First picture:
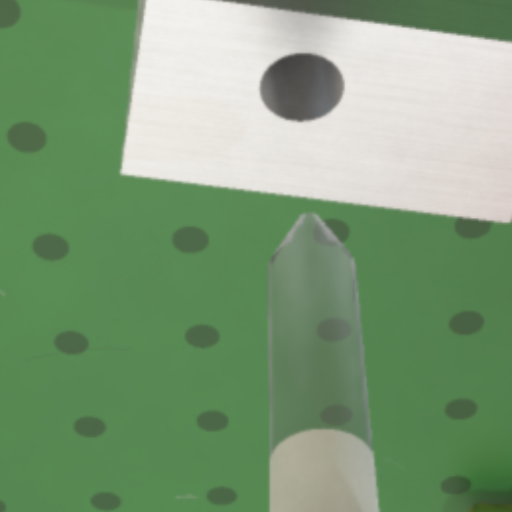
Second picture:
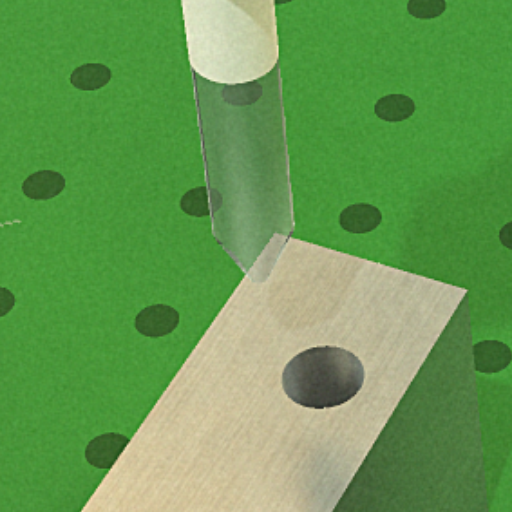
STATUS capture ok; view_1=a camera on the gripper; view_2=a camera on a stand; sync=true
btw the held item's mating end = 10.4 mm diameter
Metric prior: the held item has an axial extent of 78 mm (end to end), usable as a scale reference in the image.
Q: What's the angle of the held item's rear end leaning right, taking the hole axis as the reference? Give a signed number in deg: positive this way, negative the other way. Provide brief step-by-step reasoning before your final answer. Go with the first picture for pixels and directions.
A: Tip at (309, 220)
30 mm back along its center line: (318, 401)
If it were straight, that would be at (322, 410)
The difference has a component of 3.3 px left
At about 9.49 px/mm, that's 3.3 / 9.49 = 0.3 mm
Its rear end leans asin(0.3 / 30) = 1° that way, so its tip points right
Answer: -1

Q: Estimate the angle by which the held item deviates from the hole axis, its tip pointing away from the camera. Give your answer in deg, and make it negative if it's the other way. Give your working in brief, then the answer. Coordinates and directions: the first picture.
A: If it were straight, the held item would be seen about 42° from end-on
It's seen about 39° from end-on
Its rear end leans 42 - 39 = 3° toward the camera, so its tip points away from the camera
Answer: 3

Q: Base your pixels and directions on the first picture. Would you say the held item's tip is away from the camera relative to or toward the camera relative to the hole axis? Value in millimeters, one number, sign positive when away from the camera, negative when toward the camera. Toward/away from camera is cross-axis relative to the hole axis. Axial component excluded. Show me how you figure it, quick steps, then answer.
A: The first picture: tip at (309, 220), hole at (301, 88)
The second picture: tip at (259, 275), hole at (323, 376)
Let g be the gap along the axis, d the offset away from the first picture's camera, and s the offset to the right in the first picture
s ≈ -0.3 mm
In the first picture it looks 16.4 mm out along the axis: 0.59 g + 0.81 d = 16.4
In the second picture it looks -6.0 mm across the axis (right is positive): -0.95 d - 0.33 s = -6.0
Solving: g = 19.0 mm, d = 6.4 mm
Answer: 6.4
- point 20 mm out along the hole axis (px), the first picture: (309, 186)
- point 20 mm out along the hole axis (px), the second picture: (306, 276)
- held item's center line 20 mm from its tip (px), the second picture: (246, 165)
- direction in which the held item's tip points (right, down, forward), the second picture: [-0.08, 0.65, 0.76]
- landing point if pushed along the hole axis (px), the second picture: (276, 371)
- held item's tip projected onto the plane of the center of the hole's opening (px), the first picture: (302, 126)
